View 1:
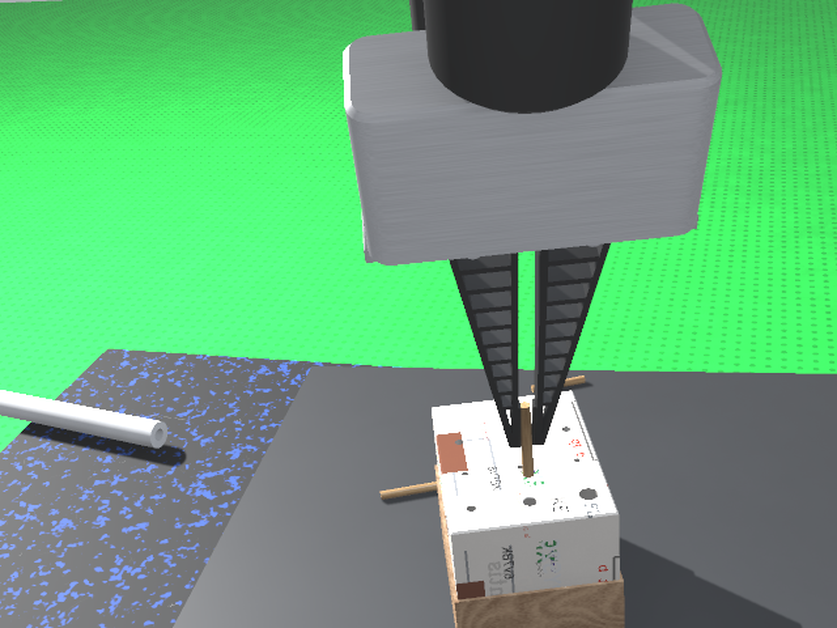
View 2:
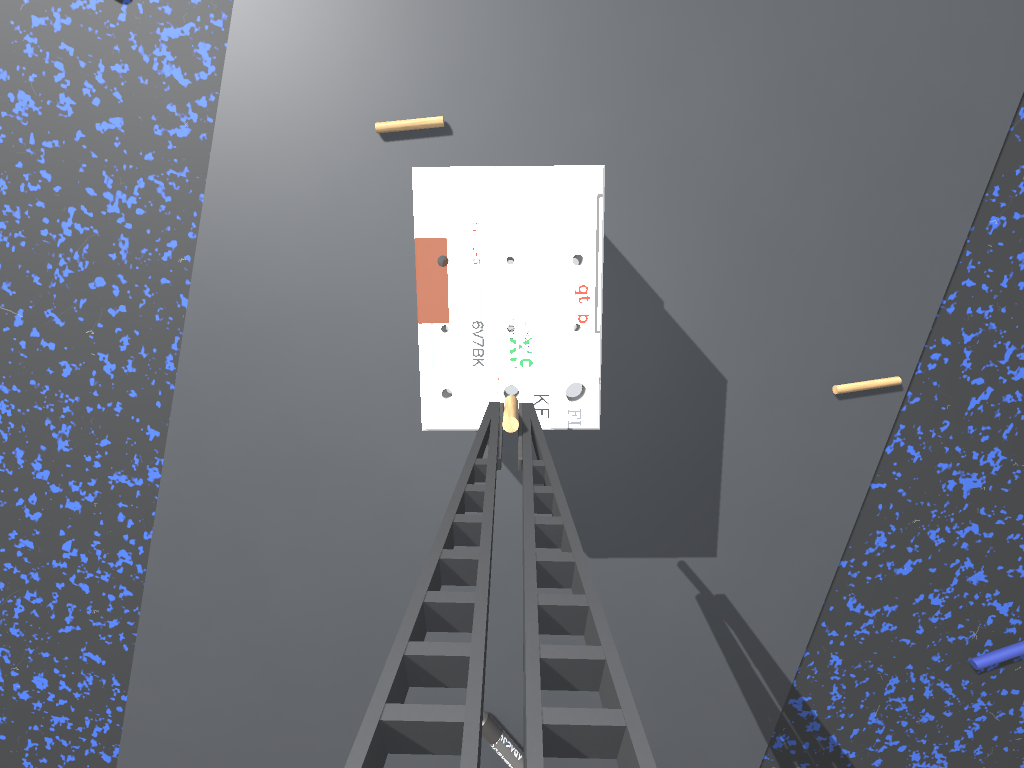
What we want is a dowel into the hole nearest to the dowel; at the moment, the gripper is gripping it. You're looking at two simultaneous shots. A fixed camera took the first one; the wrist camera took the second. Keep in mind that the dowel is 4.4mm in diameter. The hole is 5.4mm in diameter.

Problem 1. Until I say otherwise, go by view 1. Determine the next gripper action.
It's lined up and straight, so push it straight in.
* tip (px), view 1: [528, 474]
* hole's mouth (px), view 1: [530, 501]
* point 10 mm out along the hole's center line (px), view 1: [528, 480]
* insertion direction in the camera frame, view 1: [0.10, 0.87, 0.48]
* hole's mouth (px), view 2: [511, 393]
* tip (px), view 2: [511, 401]
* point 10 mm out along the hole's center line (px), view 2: [511, 398]
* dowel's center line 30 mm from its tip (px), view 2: [510, 423]
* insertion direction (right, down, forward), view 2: [0.00, -0.16, 0.99]
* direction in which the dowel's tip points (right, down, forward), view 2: [0.00, -0.16, 0.99]
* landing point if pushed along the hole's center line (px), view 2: [511, 394]
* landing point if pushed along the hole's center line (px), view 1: [530, 501]
